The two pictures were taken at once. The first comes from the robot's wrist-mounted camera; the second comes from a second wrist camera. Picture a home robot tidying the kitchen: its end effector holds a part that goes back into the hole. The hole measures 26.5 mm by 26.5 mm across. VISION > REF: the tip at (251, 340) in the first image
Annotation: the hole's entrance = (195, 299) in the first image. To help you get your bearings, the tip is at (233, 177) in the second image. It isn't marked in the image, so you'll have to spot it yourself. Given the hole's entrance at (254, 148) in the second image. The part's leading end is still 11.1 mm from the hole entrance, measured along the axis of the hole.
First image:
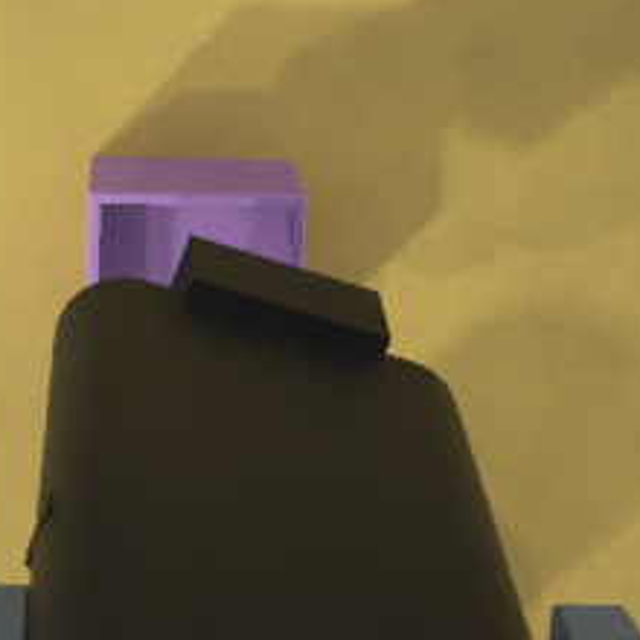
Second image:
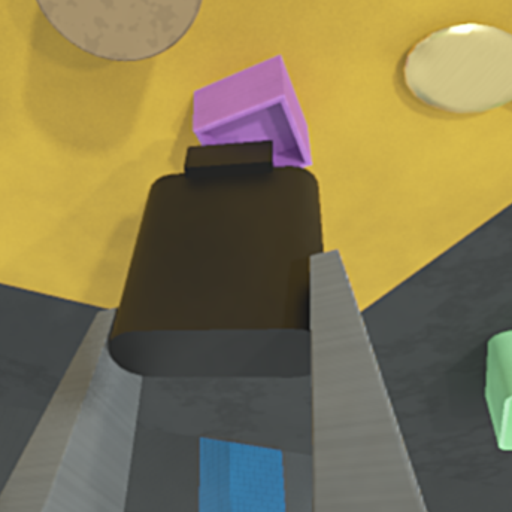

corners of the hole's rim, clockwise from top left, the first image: (99, 203), (293, 207), (289, 394), (97, 389)
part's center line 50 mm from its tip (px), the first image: (282, 609)
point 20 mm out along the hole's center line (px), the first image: (201, 353)
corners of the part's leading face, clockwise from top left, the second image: (190, 146), (270, 139), (273, 206), (200, 210)
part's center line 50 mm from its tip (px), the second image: (222, 290)
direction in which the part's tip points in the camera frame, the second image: [0.11, -0.77, 0.63]
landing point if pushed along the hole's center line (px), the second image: (232, 152)
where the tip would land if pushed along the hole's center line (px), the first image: (245, 311)
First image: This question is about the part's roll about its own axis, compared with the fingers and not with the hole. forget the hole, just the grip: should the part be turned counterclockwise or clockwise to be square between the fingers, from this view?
counterclockwise
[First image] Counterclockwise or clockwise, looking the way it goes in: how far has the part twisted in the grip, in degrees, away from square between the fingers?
clockwise, 17.3 degrees
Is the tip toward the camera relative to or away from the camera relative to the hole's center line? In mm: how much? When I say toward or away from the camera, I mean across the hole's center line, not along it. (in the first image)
away, 2.6 mm
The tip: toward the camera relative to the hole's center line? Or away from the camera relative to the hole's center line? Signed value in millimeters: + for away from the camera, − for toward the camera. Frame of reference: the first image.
2.6
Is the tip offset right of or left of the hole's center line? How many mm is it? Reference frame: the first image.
right, 6.6 mm
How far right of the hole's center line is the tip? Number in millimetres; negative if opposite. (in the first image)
6.6
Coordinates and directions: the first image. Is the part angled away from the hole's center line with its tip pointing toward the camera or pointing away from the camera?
toward
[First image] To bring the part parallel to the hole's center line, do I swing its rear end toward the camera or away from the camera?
toward
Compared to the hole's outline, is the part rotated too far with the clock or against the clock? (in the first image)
with
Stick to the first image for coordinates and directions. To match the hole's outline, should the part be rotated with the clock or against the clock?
against
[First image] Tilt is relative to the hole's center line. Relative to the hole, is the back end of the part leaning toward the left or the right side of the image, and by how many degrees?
Toward the left side, 2.0 degrees
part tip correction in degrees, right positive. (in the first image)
-2.0
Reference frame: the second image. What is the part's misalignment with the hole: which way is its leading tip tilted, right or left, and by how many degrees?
Right, 3.7 degrees
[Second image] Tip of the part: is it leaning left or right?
Right.
